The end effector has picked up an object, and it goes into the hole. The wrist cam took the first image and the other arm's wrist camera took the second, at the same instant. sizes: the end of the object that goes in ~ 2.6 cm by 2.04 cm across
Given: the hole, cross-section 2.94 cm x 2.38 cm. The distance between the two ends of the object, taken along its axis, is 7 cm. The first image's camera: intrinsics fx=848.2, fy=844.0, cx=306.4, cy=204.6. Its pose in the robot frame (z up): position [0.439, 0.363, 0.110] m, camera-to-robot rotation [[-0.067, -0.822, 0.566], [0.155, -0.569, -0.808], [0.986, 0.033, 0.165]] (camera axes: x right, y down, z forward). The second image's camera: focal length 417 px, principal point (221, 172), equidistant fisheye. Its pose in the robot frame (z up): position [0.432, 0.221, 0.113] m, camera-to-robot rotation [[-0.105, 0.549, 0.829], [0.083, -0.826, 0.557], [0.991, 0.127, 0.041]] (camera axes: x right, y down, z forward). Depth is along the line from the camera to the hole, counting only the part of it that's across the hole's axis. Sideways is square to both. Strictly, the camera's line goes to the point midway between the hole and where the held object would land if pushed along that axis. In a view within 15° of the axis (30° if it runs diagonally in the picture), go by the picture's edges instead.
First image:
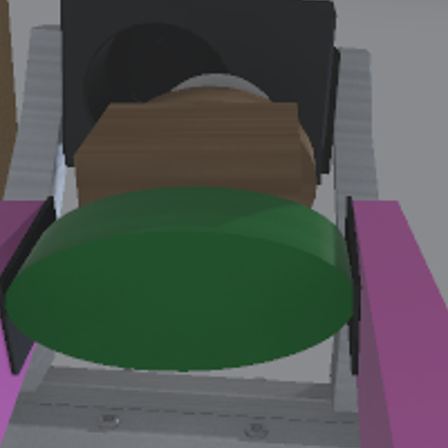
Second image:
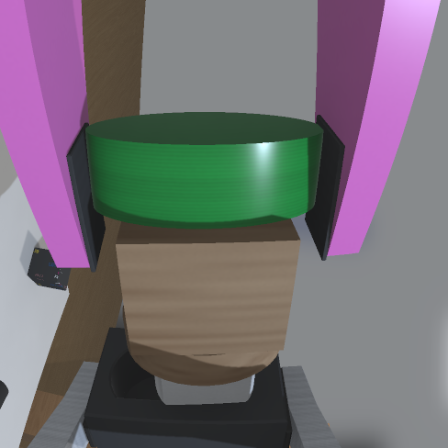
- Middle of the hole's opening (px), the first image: (159, 98)
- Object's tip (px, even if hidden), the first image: (218, 135)
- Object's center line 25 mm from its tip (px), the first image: (209, 178)
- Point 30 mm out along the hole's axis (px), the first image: (131, 143)
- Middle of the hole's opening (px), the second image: (161, 374)
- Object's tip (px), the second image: (204, 383)
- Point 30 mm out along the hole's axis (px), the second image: (150, 296)
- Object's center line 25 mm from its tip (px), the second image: (204, 317)
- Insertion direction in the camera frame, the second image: [0.00, 0.92, 0.39]
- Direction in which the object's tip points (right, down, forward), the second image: [-0.02, 0.92, 0.40]
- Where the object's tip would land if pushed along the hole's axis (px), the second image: (204, 391)
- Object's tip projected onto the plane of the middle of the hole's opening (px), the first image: (220, 130)
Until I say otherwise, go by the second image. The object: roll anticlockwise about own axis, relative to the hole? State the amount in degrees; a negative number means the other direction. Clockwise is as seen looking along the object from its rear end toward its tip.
5
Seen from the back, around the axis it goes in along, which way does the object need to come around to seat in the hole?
Clockwise
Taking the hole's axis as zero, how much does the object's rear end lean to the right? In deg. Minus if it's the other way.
1
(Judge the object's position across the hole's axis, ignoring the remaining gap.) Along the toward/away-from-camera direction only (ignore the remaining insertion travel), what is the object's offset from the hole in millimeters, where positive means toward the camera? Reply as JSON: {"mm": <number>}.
{"mm": 7.5}
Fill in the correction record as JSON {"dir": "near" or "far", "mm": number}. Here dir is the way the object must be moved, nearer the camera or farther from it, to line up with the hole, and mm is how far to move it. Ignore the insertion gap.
{"dir": "far", "mm": 7.5}
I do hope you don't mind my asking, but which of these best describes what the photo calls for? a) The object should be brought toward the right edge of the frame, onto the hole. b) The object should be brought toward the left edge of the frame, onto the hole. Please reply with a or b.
b
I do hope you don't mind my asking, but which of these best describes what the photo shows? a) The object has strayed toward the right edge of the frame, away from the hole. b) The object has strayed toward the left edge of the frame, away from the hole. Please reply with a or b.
a
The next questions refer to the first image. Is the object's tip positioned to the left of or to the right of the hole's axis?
Right
